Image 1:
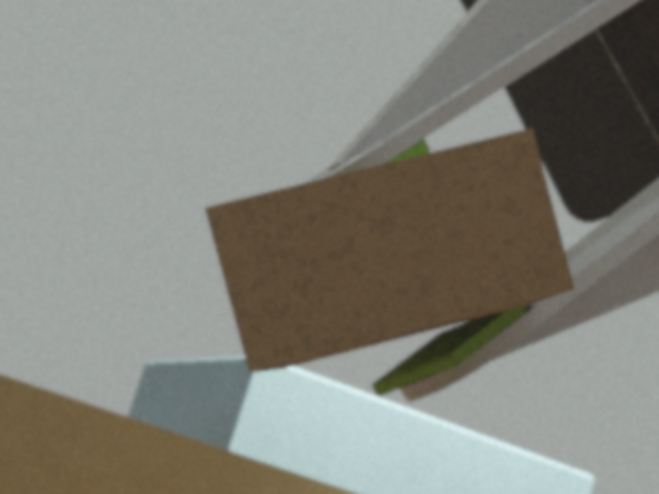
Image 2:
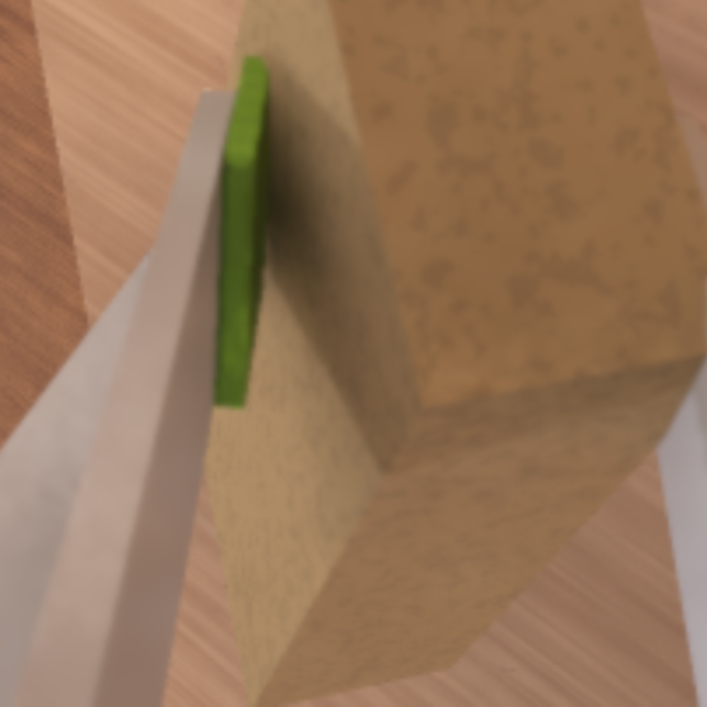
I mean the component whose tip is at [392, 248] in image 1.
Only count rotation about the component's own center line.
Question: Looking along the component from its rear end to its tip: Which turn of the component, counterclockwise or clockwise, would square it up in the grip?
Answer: Clockwise

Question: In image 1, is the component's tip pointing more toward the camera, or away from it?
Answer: Toward

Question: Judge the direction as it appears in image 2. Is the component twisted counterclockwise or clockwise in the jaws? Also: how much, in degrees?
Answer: 16° counterclockwise
